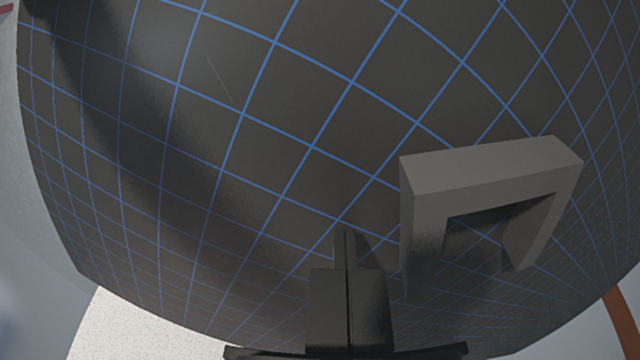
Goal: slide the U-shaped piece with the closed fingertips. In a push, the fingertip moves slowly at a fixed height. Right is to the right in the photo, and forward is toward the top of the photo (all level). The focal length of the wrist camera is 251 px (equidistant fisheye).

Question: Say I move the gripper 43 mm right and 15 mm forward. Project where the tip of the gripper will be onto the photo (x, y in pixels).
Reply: [425, 219]

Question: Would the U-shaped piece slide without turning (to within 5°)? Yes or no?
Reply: Yes

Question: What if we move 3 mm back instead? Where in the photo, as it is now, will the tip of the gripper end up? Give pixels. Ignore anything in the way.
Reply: [343, 242]

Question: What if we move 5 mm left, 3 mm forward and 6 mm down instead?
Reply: [335, 226]

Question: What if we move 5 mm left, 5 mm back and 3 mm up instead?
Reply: [334, 248]

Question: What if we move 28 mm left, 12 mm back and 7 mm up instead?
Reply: [293, 260]

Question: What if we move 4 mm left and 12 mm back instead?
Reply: [335, 252]
